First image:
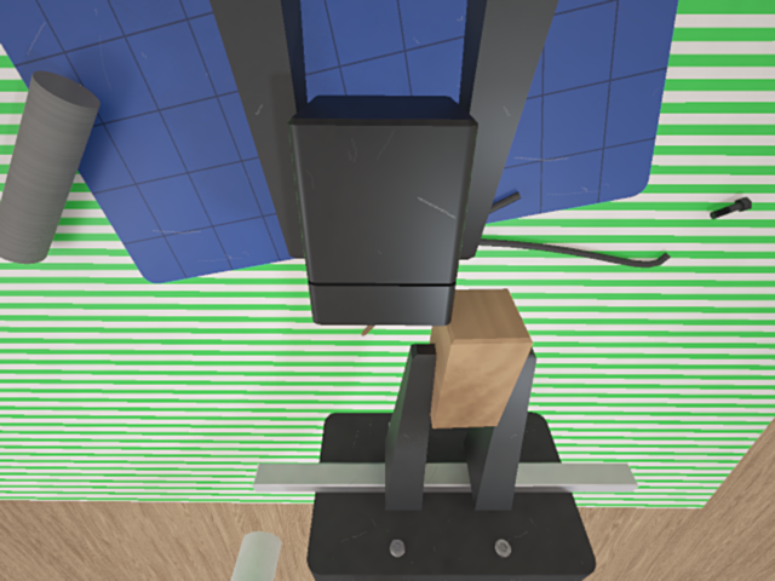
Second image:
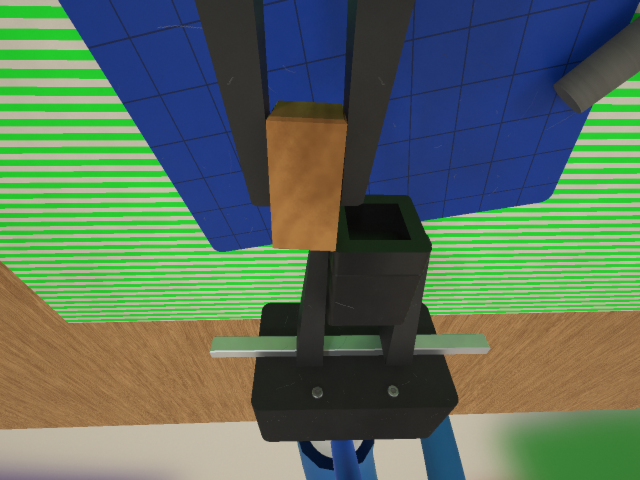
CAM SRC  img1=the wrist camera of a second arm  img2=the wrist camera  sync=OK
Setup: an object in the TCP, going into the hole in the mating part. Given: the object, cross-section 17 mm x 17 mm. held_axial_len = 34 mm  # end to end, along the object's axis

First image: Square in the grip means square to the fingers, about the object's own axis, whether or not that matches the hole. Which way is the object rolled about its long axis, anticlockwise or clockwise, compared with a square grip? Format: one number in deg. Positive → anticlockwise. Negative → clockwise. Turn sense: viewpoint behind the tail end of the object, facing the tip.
-3
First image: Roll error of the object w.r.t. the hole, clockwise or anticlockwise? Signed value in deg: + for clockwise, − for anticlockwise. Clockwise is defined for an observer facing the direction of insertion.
3
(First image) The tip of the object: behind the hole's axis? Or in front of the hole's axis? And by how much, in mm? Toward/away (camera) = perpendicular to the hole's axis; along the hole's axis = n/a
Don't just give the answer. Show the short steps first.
The first image: tip at (482, 312), hole at (382, 286)
The second image: tip at (305, 234), hole at (375, 220)
Let g be the gap along the axis, d the offset away from the first image's camera, and s the offset to the right in the first image
s ≈ 23.1 mm
In the first image it looks 5.4 mm out along the axis: 0.84 g - 0.54 d + 0.08 s = 5.4
In the second image it looks -7.4 mm out along the axis: 0.79 g + 0.55 d - 0.26 s = -7.4
Solving: g = 1.4 mm, d = -4.5 mm
Final answer: in front, 4.5 mm
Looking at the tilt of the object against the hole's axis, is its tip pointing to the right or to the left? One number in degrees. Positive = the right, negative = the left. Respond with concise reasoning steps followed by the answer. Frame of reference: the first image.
Tip at (482, 312)
30 mm back along its center line: (460, 391)
If it were straight, that would be at (465, 403)
The difference has a component of 4.4 px to the left
At about 3.82 px/mm, that's 4.4 / 3.82 = 1.2 mm
Its tail end leans asin(1.2 / 30) = 2° that way, so its tip points to the right
Final answer: 2
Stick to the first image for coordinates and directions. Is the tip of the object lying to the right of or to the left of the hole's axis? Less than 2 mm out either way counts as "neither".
right
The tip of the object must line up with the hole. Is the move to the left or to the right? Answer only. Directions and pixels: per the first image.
left
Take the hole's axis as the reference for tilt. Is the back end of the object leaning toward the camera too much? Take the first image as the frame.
No
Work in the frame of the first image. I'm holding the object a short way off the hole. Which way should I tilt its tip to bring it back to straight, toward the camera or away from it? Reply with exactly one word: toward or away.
away
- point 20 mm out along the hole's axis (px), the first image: (381, 350)
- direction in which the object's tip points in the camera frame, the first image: [0.02, -0.74, -0.67]
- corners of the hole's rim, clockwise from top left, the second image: (343, 203), (398, 203), (411, 240), (349, 240)
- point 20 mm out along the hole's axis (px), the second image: (386, 163)
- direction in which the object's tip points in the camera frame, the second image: [-0.04, 0.81, 0.59]
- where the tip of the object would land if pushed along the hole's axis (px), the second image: (305, 237)
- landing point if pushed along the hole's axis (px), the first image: (483, 307)
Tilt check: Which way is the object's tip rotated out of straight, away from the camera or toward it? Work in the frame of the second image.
The tip is rotated 7° toward the camera.
